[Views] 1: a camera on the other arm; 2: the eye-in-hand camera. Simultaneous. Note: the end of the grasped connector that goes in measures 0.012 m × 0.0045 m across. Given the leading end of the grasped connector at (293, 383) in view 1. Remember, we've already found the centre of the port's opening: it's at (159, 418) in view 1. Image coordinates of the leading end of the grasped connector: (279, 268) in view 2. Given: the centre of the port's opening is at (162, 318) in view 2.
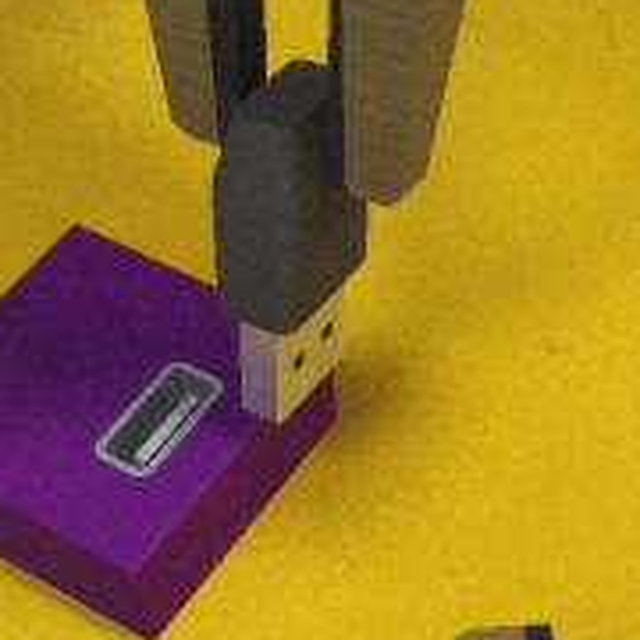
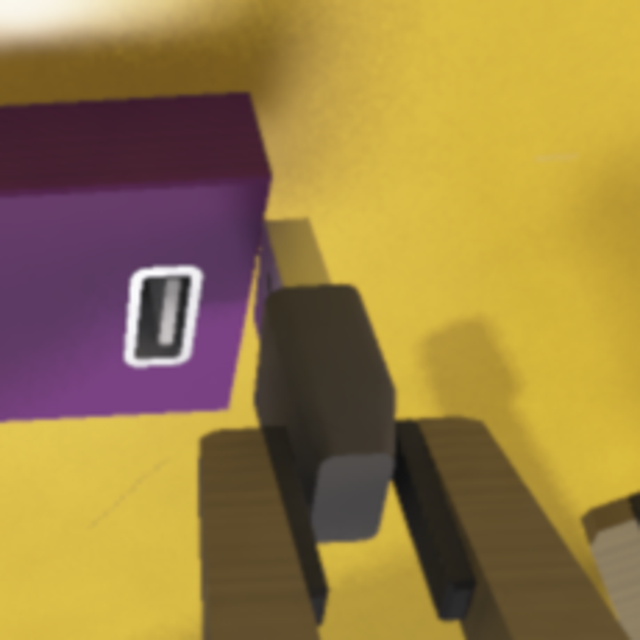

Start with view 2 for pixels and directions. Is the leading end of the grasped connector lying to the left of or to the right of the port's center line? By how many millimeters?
Right, 12.4 mm
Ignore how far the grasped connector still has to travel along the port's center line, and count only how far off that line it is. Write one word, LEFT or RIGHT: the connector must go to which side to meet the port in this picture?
LEFT
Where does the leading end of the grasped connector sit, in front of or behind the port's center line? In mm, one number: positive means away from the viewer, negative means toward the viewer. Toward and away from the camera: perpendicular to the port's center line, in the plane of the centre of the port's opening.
-5.9
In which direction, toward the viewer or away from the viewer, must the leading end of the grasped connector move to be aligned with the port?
Away
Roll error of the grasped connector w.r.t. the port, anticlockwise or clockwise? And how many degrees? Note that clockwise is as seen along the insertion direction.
Anticlockwise, 2°
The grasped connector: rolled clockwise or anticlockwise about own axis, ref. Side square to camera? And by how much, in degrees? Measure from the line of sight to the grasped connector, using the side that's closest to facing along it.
Clockwise, 18°
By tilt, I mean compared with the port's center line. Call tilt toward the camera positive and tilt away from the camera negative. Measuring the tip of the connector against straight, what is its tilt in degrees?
-8°
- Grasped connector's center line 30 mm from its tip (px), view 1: (292, 107)
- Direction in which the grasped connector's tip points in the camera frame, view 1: [0.01, 0.63, 0.78]
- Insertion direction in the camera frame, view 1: [0.07, 0.52, 0.85]
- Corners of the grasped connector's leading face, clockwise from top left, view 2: (262, 218), (310, 215), (296, 315), (251, 318)
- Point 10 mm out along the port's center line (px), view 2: (175, 390)
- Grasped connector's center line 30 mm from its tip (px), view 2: (346, 488)
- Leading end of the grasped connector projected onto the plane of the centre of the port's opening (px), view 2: (275, 250)
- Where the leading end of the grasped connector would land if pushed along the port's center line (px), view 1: (294, 400)
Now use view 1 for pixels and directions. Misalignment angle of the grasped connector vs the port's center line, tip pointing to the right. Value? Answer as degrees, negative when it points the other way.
-4
